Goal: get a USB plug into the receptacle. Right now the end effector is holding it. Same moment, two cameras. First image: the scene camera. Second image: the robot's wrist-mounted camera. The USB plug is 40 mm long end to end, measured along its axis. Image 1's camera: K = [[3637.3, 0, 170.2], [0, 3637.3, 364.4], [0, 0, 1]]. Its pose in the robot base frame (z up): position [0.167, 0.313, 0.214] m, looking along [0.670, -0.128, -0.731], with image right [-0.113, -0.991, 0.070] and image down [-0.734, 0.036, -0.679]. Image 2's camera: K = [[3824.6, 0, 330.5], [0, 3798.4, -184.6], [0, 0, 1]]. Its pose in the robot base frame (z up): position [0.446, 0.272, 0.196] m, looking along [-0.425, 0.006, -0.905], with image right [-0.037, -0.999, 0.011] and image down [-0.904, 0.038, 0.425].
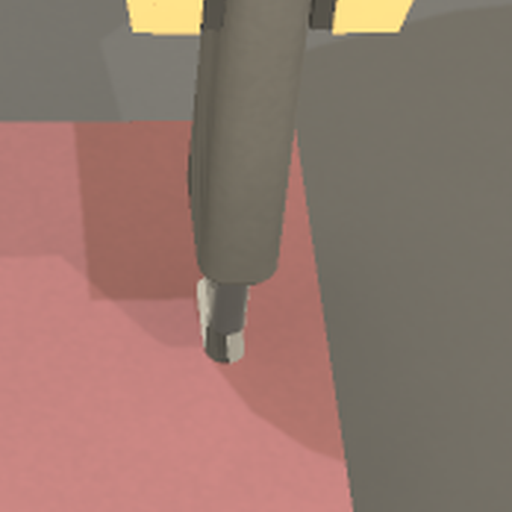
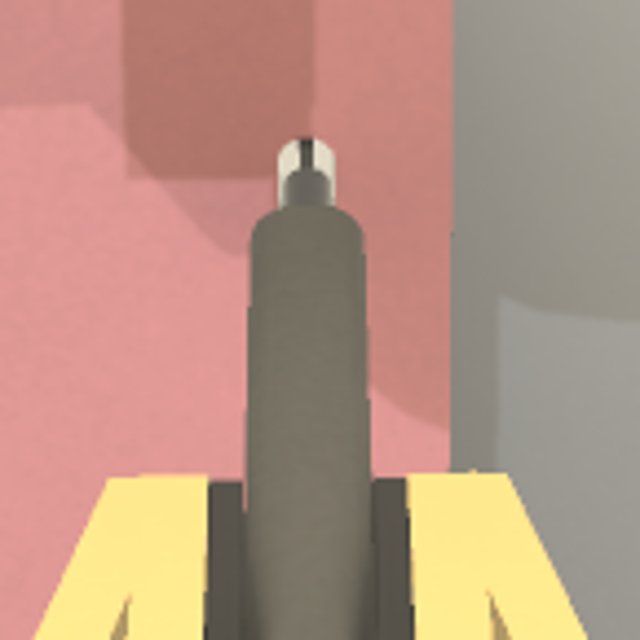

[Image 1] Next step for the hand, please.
It's lined up and straight, so slide it straight in.
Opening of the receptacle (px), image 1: (220, 318)
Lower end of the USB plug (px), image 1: (223, 294)
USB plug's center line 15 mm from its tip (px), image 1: (240, 142)
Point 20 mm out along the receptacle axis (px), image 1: (244, 115)
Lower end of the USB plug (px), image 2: (307, 234)
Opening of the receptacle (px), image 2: (306, 211)
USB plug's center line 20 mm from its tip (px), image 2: (308, 459)
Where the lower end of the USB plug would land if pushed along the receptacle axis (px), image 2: (307, 210)
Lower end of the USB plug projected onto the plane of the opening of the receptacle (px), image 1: (220, 318)

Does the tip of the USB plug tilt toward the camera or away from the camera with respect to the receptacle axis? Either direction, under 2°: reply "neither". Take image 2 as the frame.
neither

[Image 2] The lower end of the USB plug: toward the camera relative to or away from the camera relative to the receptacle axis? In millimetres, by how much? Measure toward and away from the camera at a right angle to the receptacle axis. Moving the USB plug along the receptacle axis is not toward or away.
Toward, 0.1 mm

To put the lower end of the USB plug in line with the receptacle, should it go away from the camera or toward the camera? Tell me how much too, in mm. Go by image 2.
Away, 0.1 mm
